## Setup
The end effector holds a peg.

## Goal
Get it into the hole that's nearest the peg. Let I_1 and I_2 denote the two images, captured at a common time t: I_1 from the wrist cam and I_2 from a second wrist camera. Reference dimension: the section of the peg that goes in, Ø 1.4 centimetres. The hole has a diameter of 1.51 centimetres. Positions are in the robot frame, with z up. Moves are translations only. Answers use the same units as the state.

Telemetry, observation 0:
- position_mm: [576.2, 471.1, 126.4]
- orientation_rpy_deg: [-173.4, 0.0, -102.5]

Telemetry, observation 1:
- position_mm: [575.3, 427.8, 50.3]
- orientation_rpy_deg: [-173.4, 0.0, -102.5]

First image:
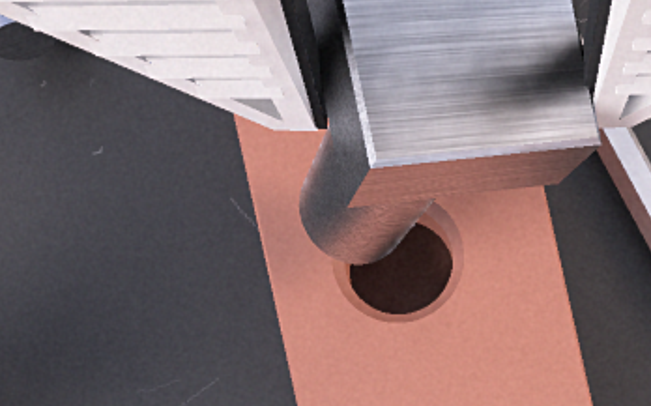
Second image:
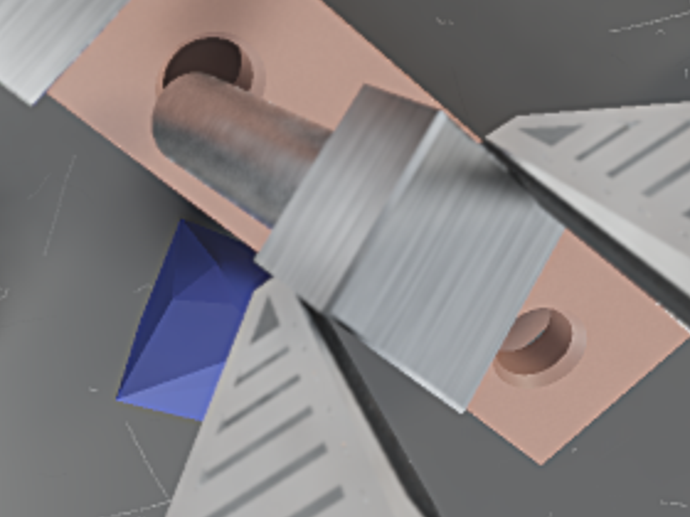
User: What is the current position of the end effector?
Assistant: [575.3, 427.8, 50.3]
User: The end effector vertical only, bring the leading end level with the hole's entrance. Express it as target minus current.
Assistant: [0.0, 0.0, -7.9]
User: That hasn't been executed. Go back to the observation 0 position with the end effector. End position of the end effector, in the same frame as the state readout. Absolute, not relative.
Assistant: [576.2, 471.1, 126.4]
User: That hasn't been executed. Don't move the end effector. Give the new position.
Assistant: [575.3, 427.8, 50.3]
